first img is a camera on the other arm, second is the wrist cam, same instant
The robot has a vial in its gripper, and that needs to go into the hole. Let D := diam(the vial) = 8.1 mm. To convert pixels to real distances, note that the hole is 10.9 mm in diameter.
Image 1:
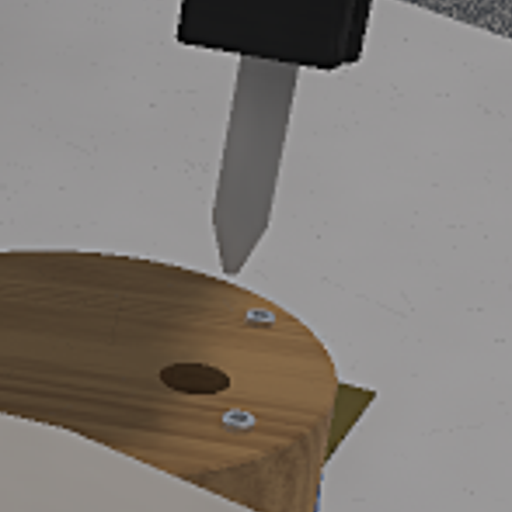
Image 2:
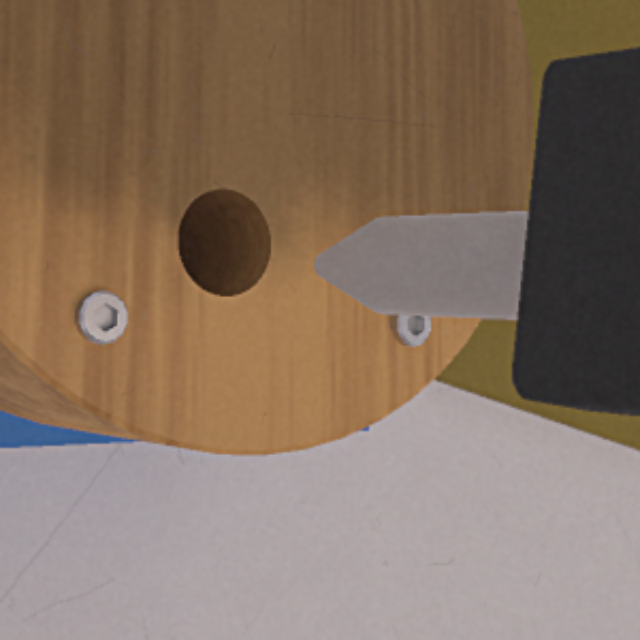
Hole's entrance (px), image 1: (194, 378)
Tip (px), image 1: (230, 273)
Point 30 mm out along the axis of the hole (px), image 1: (218, 183)
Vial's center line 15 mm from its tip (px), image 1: (250, 166)
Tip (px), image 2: (322, 265)
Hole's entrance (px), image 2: (225, 242)
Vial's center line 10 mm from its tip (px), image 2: (411, 265)
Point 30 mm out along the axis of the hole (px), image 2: (418, 215)
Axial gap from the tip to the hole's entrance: 1.7 cm
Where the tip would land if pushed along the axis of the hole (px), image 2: (222, 274)
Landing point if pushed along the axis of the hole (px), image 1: (215, 382)

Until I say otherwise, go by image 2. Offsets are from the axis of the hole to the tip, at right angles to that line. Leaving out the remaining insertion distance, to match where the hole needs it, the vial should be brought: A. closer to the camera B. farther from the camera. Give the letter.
B

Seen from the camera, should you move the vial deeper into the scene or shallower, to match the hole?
Deeper

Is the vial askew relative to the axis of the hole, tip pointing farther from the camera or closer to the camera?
Closer

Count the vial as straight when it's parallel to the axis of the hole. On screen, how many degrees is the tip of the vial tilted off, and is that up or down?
4°, up

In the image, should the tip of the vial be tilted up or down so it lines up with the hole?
down

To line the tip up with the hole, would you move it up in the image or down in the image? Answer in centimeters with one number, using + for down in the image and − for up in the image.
-0.3

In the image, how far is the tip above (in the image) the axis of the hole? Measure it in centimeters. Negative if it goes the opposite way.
-0.3
